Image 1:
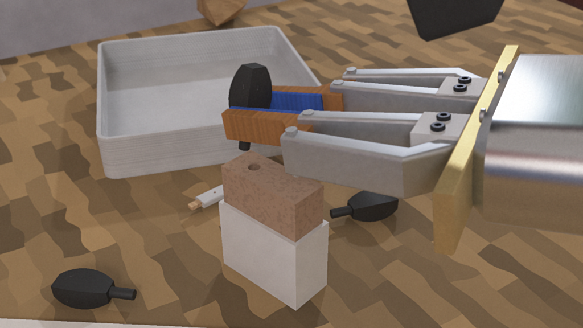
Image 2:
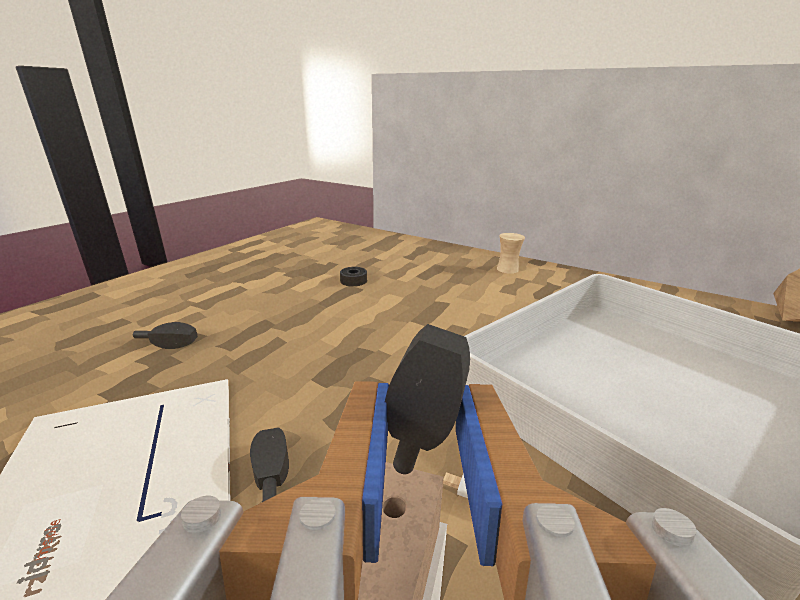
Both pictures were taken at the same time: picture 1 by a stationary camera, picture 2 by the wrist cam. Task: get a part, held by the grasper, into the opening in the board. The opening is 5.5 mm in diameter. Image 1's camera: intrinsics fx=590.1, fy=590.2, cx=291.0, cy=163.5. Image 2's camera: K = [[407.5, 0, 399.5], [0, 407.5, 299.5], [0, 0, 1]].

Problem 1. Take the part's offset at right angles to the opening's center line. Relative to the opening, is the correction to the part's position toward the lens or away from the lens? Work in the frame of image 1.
Toward the lens

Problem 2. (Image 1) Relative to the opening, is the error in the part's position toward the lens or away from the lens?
Away from the lens

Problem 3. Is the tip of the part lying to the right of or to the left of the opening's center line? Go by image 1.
Left

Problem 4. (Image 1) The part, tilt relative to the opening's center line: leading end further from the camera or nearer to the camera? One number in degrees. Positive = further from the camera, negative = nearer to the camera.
-7

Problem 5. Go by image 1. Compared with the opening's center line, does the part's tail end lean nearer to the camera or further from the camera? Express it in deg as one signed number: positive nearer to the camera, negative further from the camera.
-7

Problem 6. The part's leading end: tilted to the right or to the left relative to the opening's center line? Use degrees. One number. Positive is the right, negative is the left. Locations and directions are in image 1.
-9

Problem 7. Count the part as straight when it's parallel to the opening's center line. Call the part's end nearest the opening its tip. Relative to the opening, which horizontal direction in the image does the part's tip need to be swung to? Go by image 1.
Right
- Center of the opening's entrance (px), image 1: [254, 166]
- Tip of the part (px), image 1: [244, 148]
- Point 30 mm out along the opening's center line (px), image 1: [251, 107]
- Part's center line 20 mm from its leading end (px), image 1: [249, 106]
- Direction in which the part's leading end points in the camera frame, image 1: [-0.14, 0.90, 0.41]
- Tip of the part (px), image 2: [403, 465]
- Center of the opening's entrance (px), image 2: [394, 506]
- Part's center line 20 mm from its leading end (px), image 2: [422, 406]
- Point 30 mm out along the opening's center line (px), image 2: [395, 406]
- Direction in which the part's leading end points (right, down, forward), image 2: [-0.20, 0.84, 0.50]
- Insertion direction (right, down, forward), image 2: [-0.01, 0.90, 0.44]
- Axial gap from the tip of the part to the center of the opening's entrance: 7 mm
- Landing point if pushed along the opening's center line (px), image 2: [402, 485]
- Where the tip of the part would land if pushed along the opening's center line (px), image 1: [244, 161]

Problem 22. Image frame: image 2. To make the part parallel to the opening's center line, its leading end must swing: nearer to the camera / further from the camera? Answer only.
Nearer

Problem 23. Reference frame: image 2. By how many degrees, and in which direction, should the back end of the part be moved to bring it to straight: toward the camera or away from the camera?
4°, away from the camera
